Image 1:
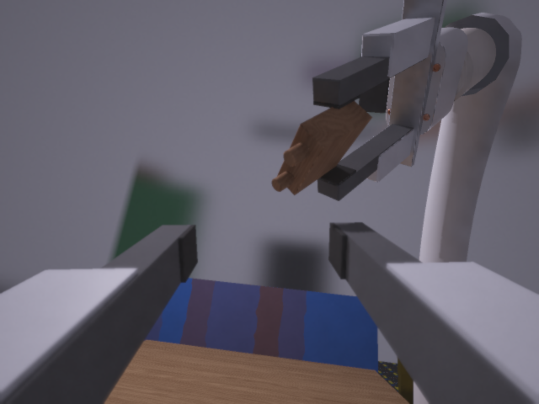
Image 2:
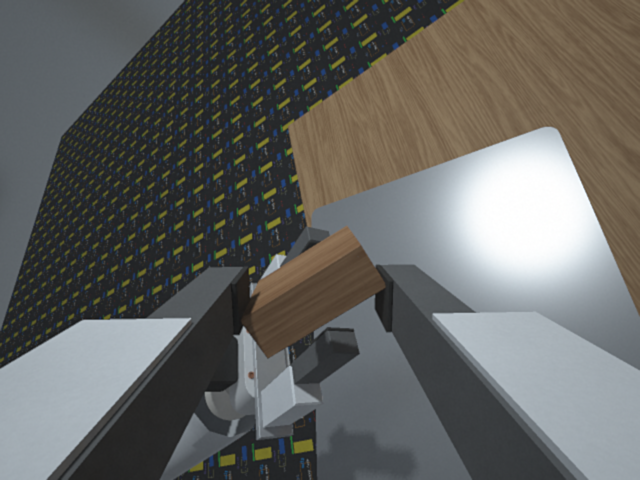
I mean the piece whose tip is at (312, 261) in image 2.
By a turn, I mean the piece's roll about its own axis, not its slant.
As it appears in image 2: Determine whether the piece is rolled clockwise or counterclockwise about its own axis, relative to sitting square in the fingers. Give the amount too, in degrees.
Counterclockwise, 32.0°
